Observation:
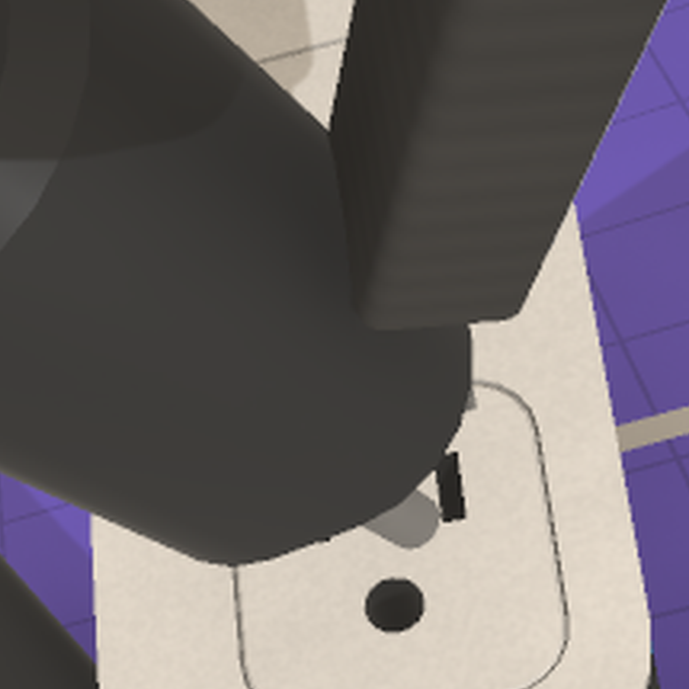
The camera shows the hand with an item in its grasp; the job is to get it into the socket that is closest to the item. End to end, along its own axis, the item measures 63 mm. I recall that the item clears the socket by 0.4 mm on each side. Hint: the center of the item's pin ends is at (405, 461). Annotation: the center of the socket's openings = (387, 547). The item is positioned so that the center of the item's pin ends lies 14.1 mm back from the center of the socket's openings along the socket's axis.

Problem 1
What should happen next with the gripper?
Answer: Tilt the item's rear end 22 deg right, pivoting on its tip. Turn it 2 deg clockwise, as seen from its rear end. Shift the item 3.5 mm left and 1.3 mm closer to the camera. Then guide it straight in.

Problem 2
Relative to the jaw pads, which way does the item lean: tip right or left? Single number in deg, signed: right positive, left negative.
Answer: +39

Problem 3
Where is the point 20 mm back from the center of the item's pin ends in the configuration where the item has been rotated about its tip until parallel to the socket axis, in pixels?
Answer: (377, 343)

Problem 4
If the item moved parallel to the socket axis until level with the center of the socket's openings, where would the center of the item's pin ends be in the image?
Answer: (421, 524)
